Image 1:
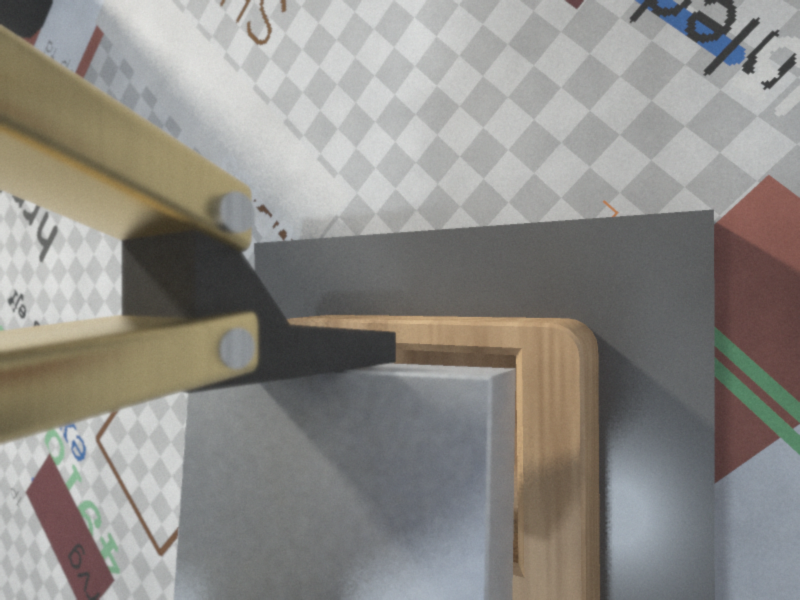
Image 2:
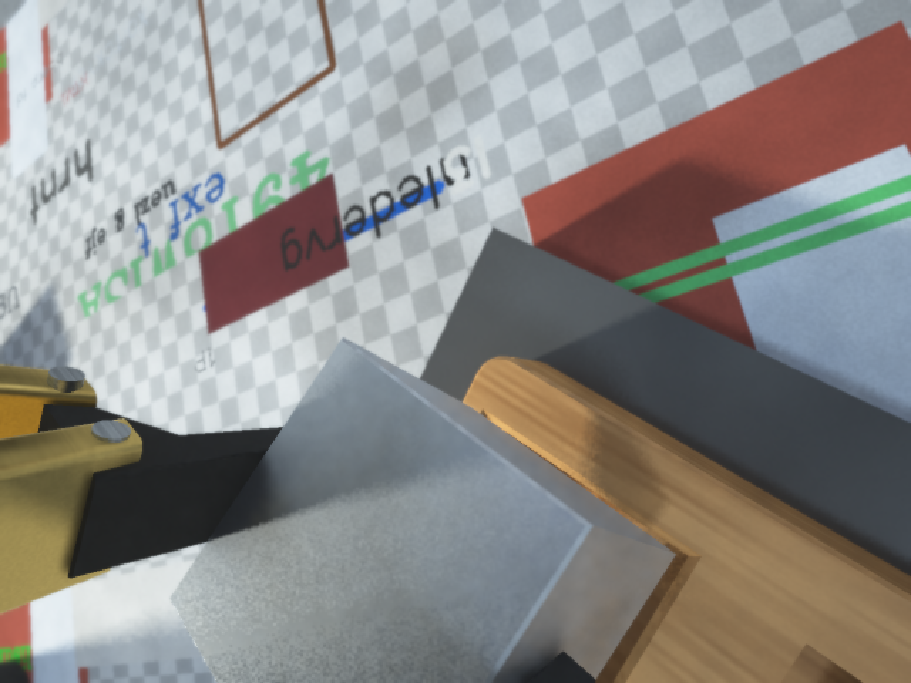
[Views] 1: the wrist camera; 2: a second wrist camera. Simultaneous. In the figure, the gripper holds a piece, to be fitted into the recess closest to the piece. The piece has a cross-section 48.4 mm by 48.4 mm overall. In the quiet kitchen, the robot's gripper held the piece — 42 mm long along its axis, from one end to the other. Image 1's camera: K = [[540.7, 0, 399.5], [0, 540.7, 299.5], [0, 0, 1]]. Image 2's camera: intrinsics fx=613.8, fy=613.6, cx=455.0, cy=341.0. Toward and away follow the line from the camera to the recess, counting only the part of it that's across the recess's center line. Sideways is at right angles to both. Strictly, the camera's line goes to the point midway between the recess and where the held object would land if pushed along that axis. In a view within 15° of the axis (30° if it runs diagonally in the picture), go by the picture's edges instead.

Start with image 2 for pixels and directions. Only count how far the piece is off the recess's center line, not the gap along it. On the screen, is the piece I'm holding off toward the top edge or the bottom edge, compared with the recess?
top

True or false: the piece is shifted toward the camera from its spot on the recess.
True

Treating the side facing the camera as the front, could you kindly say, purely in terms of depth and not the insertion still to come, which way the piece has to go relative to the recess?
Toward the back

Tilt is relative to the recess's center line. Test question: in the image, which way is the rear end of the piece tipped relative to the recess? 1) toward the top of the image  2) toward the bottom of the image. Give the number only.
1
